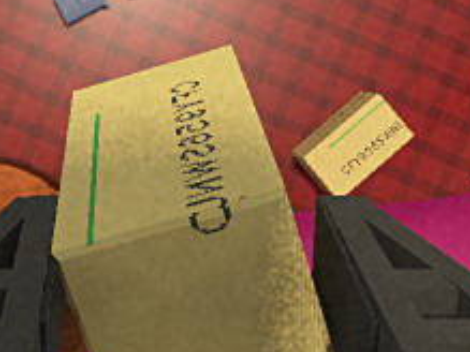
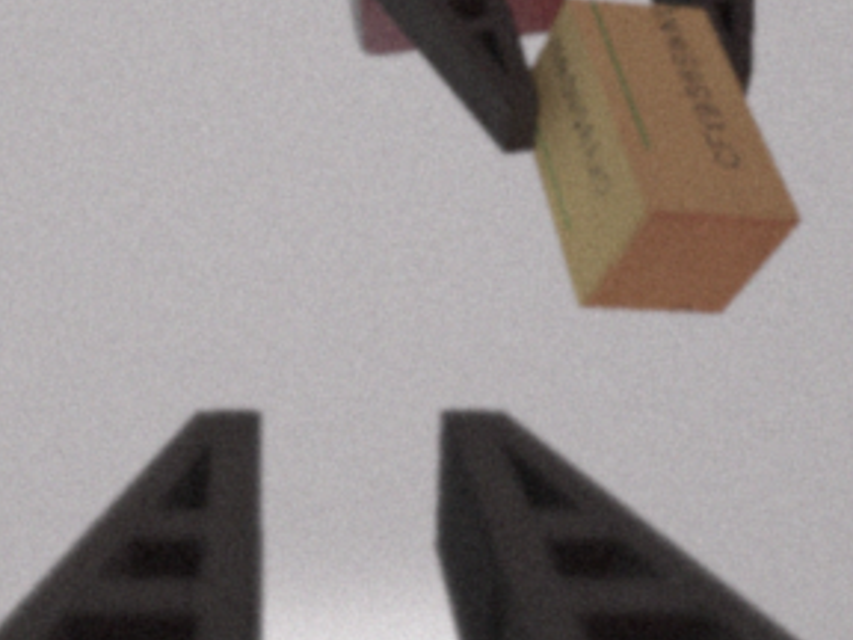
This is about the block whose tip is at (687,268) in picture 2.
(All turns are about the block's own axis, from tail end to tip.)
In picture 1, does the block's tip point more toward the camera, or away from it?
away
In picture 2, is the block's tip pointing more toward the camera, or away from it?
toward
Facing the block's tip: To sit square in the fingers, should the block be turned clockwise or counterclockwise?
counterclockwise
